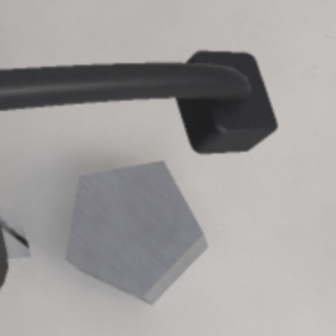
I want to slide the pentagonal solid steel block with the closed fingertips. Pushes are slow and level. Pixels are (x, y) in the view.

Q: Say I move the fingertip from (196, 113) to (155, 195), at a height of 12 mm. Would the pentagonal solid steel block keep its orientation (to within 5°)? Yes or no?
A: Yes
